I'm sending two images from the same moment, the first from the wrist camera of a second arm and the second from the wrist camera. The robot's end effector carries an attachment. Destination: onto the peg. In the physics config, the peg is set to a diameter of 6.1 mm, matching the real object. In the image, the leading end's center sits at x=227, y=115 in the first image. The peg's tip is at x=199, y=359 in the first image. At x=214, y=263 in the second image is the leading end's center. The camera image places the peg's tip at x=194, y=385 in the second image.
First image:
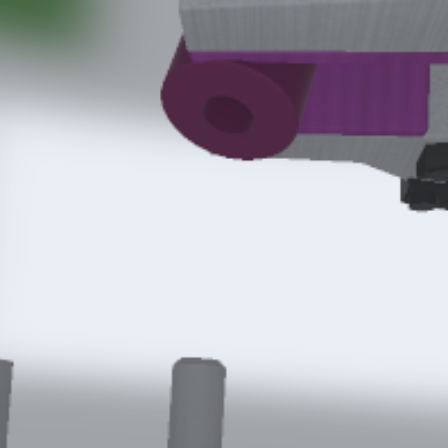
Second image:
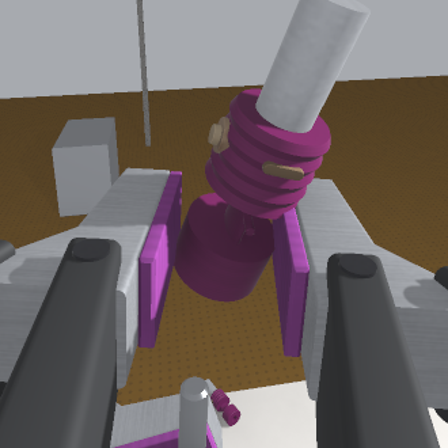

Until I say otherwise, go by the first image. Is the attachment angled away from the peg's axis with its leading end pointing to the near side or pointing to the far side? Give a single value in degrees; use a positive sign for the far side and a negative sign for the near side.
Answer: -16
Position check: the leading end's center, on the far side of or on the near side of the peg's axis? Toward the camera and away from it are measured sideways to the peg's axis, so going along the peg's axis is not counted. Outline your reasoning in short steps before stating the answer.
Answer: The first image: leading end at x=227, y=115, peg at x=199, y=359
The second image: leading end at x=214, y=263, peg at x=194, y=385
Let g be the gap along the axis, d the offset away from the first image's camera, and s the offset to the right in the first image
s ≈ 1.6 mm
In the first image it looks 30.0 mm out along the axis: 1.0 g - 0.1 d = 30.0
In the second image it looks 2.9 mm across the axis (right is positive): 1.0 d + 0.03 s = 2.9
Solving: g = 30.3 mm, d = 2.9 mm
Final answer: Far side
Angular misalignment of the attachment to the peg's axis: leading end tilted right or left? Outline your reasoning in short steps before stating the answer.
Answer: Leading end at x=227, y=115
10 mm back along its center line: x=249, y=54
If it were straight, that would be at x=232, y=37
The difference has a component of 18.1 px right
At about 7.99 px/mm, that's 18.1 / 7.99 = 2.3 mm
Its back end leans asin(2.3 / 10) = 13° that way, so its leading end points left
Final answer: Left
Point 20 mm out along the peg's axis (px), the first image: x=210, y=190
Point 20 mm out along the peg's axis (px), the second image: x=198, y=304
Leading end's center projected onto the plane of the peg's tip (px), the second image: x=208, y=391
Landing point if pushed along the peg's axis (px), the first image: x=213, y=363
